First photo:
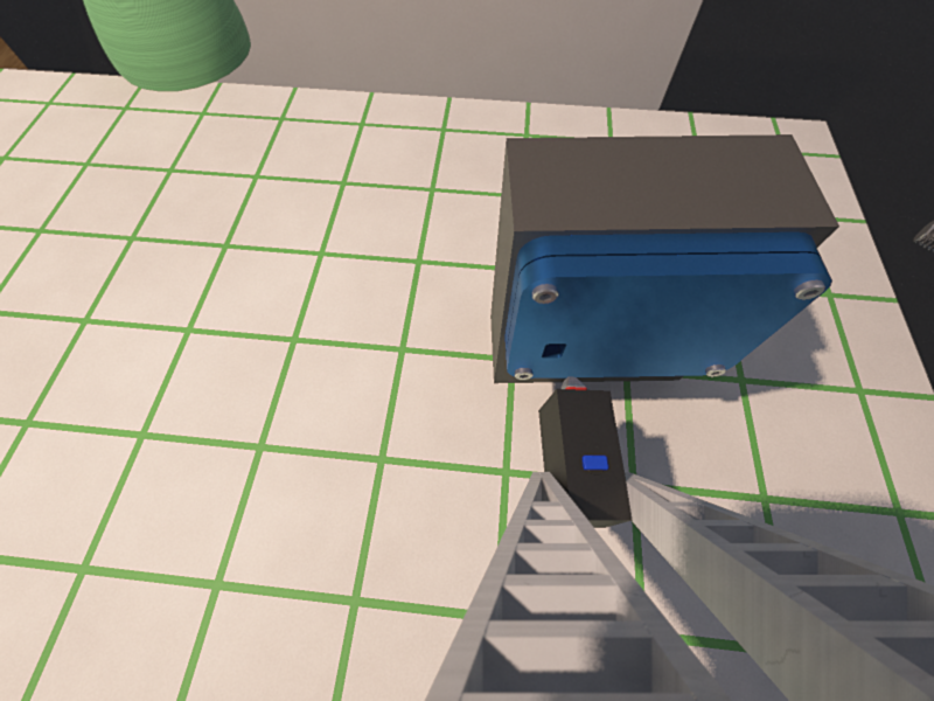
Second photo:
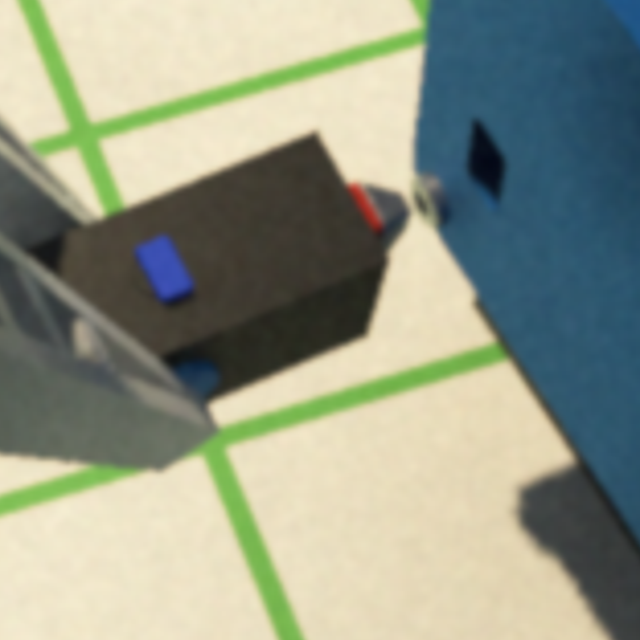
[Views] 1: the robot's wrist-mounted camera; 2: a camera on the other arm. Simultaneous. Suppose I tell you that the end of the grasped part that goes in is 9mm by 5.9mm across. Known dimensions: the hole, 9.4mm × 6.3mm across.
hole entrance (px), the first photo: (553, 351)
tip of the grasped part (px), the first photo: (569, 379)
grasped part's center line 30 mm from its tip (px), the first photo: (584, 490)
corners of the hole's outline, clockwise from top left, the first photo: (545, 343), (567, 343), (561, 357), (540, 358)
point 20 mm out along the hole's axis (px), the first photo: (561, 415)
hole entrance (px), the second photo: (485, 166)
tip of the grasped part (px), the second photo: (403, 210)
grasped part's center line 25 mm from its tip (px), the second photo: (161, 311)
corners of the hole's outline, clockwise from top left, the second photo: (474, 112), (507, 160), (497, 218), (465, 171)
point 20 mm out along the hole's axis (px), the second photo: (298, 244)
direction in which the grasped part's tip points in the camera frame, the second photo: [0.91, -0.39, 0.14]
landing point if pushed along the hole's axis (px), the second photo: (503, 168)
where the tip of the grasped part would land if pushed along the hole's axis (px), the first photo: (565, 346)

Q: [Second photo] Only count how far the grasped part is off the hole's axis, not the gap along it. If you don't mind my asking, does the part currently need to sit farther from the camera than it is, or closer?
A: farther

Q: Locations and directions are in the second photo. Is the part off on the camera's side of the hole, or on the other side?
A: the camera's side

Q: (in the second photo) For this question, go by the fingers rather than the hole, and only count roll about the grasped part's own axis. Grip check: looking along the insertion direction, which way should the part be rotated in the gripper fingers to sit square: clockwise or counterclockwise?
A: Counterclockwise

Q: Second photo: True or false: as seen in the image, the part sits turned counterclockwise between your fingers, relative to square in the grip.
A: False

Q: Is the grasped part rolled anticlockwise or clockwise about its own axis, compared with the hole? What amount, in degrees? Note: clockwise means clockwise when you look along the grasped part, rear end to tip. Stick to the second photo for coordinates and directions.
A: clockwise, 8 degrees
